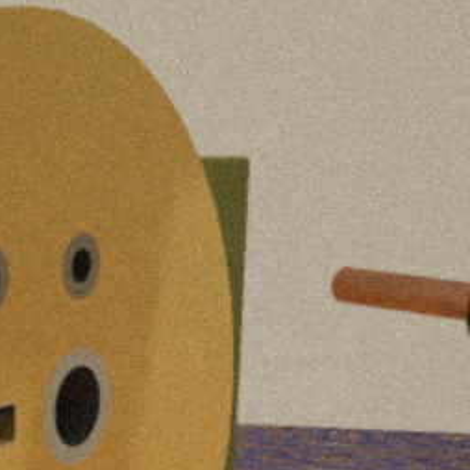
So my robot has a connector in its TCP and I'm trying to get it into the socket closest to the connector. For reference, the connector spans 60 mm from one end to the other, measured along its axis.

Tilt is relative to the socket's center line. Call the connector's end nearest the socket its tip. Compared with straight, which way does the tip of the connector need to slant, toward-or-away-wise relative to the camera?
Toward the camera

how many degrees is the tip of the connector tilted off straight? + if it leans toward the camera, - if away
-7°

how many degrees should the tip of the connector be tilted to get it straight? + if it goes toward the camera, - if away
+7°

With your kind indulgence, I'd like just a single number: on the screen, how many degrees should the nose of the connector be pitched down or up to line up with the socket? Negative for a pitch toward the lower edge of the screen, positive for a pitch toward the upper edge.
-4°

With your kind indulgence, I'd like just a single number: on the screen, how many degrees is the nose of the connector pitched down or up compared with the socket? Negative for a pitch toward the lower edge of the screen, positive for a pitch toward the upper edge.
+4°

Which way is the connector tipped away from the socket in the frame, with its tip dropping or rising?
rising

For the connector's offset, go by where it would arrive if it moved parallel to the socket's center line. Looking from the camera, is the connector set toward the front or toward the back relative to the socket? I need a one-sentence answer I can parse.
It is set toward the front.

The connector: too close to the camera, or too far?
Too close
